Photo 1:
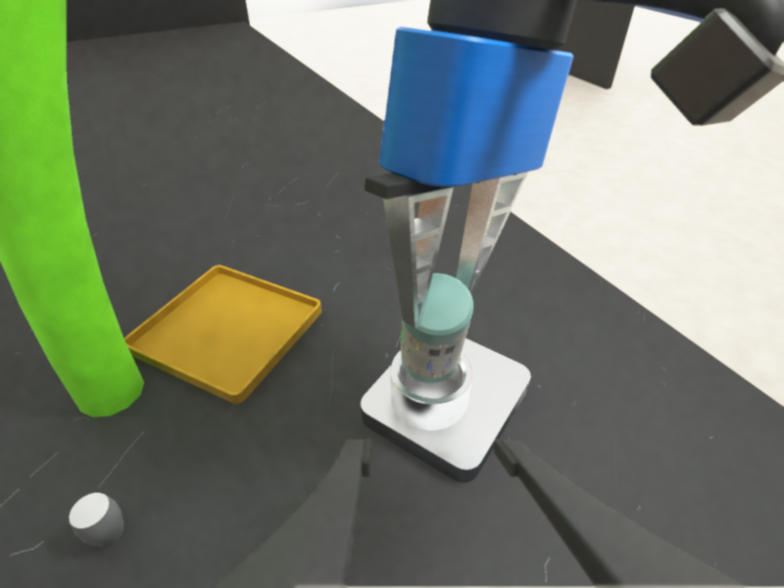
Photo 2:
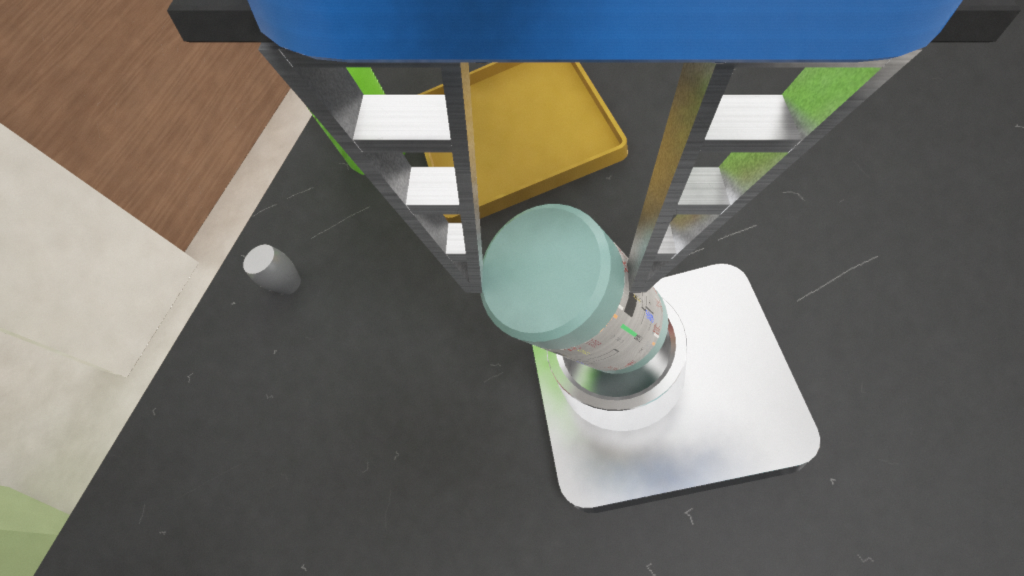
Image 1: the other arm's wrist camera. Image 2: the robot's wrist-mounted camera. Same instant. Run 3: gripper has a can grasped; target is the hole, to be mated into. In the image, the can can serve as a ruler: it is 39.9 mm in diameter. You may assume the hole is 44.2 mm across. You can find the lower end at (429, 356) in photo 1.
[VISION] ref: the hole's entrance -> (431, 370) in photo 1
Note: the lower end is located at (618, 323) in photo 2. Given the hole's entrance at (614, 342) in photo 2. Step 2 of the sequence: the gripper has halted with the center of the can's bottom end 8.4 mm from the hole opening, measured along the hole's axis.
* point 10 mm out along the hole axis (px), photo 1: (432, 360)
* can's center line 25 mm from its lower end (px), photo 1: (432, 340)
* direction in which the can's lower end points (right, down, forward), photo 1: [0.00, 0.51, 0.86]
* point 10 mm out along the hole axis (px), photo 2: (612, 332)
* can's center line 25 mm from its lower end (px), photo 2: (597, 309)
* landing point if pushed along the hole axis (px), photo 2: (619, 332)
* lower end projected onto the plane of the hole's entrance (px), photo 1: (429, 364)
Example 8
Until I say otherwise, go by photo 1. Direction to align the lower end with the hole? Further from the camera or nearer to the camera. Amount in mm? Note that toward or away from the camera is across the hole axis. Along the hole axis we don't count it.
nearer, 5 mm
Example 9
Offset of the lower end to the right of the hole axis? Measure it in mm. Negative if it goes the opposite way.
-2
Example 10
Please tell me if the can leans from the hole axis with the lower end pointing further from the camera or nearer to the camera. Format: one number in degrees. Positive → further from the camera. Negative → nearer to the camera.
18
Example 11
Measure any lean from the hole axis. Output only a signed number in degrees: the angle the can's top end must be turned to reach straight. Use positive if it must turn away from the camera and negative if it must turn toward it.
18
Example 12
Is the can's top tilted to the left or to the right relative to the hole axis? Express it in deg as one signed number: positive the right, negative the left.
2
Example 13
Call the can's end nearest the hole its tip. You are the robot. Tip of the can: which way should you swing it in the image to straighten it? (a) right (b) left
a
